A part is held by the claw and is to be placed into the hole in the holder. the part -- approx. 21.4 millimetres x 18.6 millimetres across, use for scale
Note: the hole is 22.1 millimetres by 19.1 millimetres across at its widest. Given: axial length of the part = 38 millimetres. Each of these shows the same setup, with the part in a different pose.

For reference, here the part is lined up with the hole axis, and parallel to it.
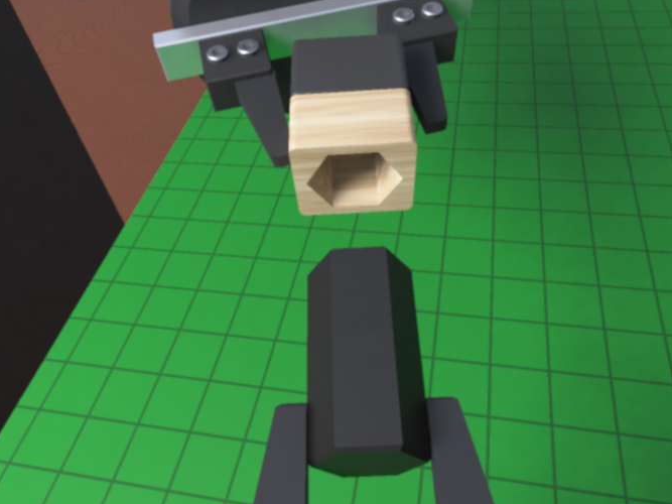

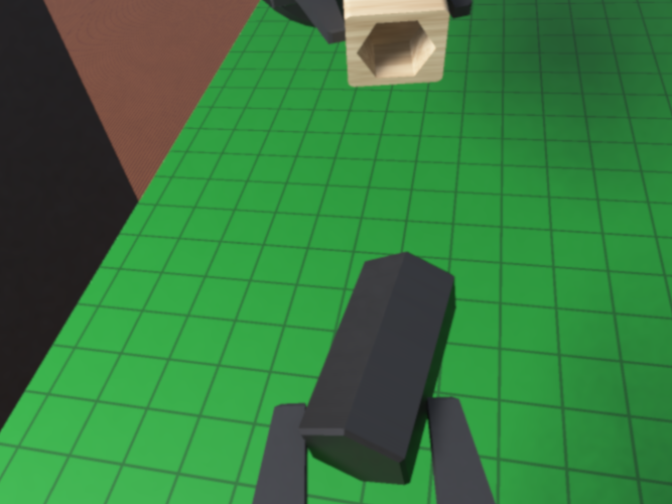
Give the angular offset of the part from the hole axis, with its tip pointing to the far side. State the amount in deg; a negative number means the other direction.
+8
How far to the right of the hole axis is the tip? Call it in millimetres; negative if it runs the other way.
-2.7
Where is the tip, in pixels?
(411, 281)
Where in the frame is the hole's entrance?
(396, 50)
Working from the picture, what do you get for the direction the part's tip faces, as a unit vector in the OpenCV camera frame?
[0.33, -0.72, 0.60]
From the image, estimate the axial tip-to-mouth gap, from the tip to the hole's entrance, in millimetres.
73.3 mm

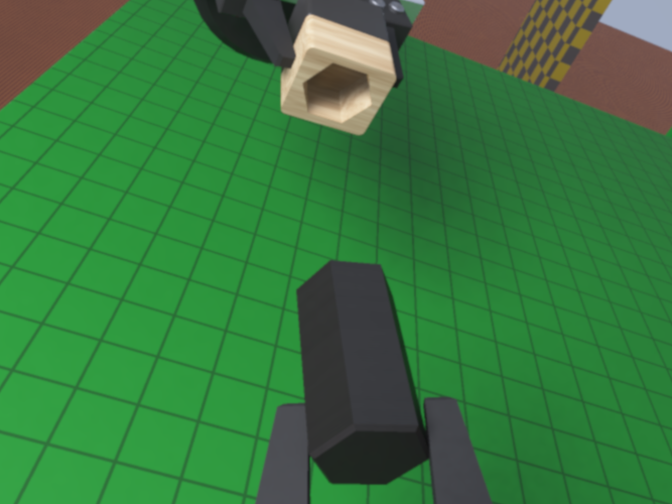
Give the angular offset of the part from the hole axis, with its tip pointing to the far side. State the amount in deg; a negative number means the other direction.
+9
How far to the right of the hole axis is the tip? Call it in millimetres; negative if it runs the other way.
-2.2
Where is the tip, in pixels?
(345, 290)
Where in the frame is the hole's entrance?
(337, 94)
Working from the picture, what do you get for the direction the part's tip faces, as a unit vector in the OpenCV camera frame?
[-0.11, -0.64, 0.76]
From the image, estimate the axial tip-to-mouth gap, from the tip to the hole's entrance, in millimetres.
70.1 mm

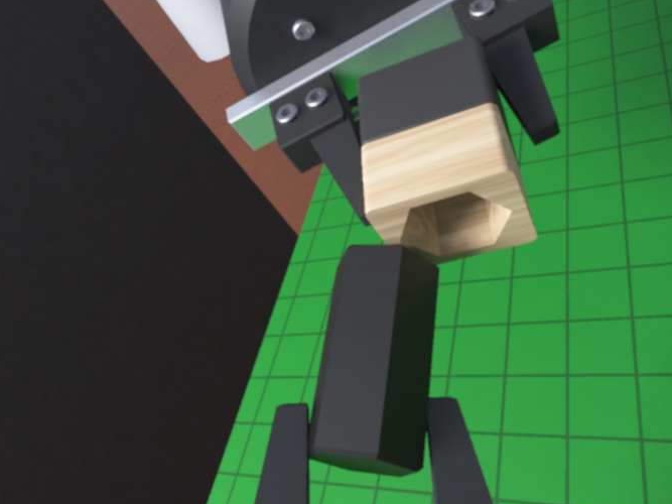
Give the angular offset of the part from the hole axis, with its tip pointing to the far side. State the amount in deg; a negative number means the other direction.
-4
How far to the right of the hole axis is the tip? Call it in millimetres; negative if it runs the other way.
-13.8
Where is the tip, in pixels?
(387, 264)
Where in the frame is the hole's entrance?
(454, 226)
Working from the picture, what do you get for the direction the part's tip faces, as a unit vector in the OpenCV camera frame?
[0.16, -0.86, 0.49]
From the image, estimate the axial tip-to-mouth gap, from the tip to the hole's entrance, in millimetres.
2.1 mm

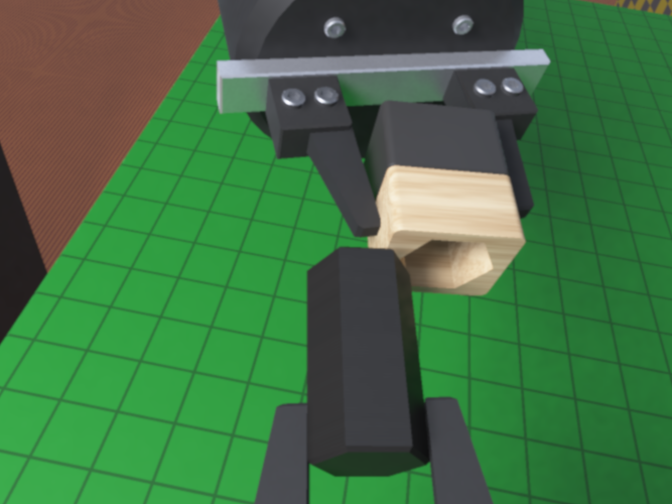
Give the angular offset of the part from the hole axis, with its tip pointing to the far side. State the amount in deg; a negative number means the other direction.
0
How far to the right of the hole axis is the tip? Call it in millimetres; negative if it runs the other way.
-17.8
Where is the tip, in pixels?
(358, 269)
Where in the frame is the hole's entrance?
(444, 265)
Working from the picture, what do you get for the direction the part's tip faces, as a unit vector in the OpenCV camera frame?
[-0.03, -0.82, 0.58]
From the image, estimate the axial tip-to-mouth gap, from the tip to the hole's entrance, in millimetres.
2.6 mm

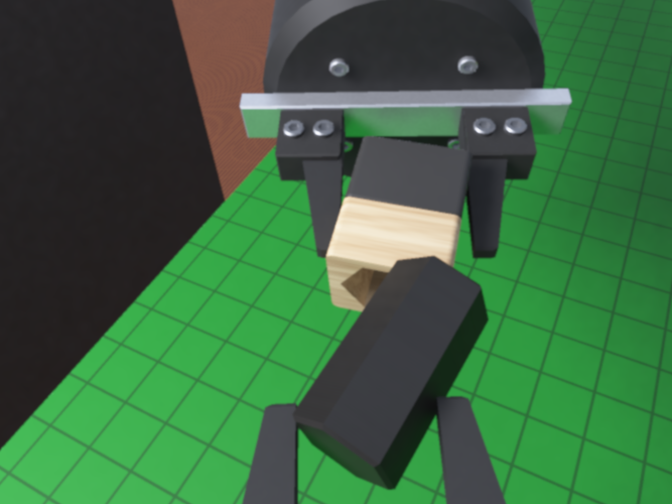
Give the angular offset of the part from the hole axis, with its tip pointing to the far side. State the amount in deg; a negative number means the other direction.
-1
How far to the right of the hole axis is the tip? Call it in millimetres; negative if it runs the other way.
+11.6
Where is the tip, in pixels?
(444, 286)
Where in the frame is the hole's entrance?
(386, 293)
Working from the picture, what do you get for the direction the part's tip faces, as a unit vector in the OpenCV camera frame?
[0.55, -0.70, 0.46]
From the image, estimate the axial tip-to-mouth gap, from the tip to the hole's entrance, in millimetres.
4.4 mm

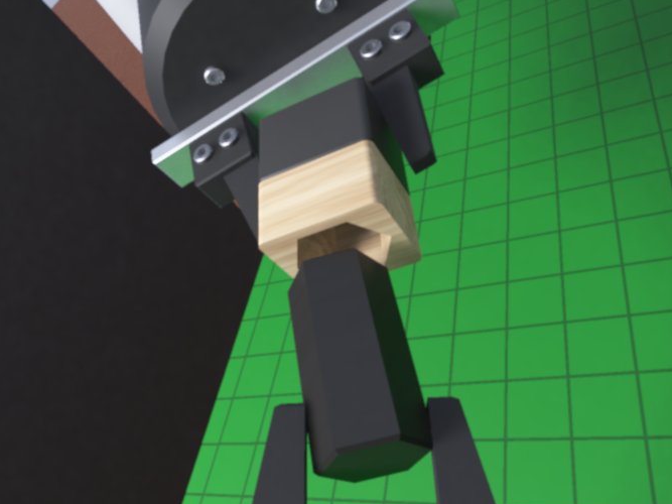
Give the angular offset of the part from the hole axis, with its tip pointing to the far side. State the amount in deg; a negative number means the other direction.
+3
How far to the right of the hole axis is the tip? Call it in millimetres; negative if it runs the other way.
-1.7
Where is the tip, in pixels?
(336, 276)
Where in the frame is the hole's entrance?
(342, 253)
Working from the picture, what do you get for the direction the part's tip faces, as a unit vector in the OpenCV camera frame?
[-0.17, -0.76, 0.63]
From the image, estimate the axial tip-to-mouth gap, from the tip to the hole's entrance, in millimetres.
4.2 mm

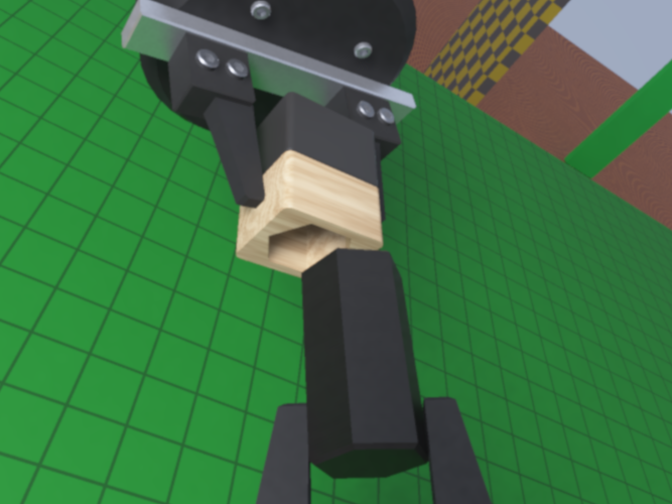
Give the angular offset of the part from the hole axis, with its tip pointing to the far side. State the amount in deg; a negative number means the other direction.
+2
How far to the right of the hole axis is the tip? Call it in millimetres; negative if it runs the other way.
+9.5
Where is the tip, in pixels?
(352, 272)
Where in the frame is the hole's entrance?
(308, 249)
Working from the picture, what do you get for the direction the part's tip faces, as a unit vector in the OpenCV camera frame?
[-0.07, -0.80, 0.60]
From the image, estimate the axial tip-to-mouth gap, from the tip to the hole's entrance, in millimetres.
14.1 mm
